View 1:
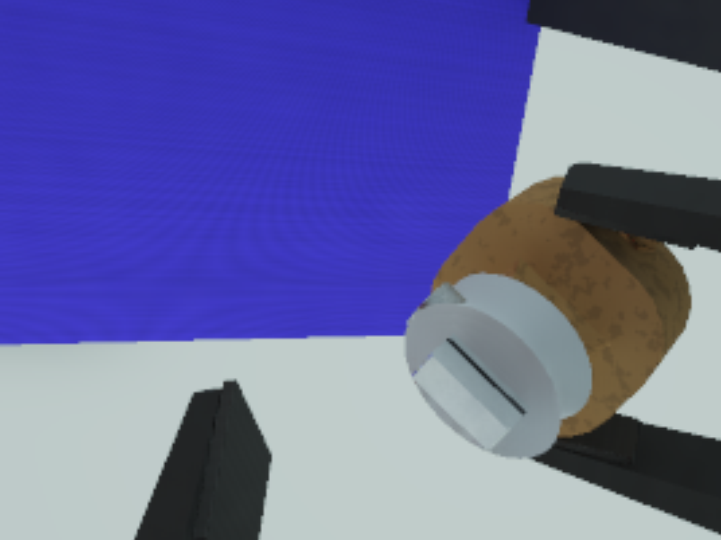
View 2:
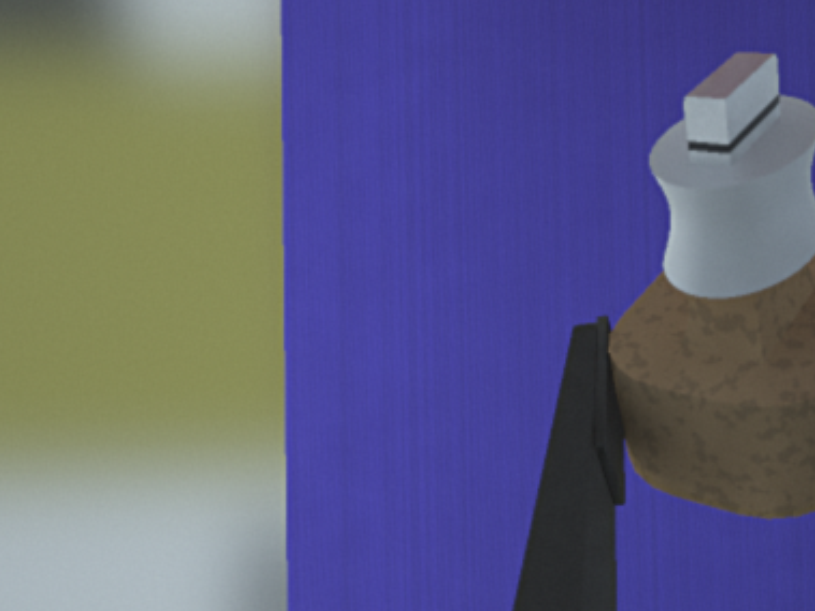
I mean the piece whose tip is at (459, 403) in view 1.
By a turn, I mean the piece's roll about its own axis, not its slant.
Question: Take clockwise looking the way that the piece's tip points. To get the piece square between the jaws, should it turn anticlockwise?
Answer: no
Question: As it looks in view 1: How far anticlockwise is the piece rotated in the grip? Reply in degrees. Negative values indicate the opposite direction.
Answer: -27
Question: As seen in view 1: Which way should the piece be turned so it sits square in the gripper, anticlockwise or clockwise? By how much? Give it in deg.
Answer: anticlockwise, 27°
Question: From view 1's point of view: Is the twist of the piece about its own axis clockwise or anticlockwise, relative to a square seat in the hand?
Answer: clockwise
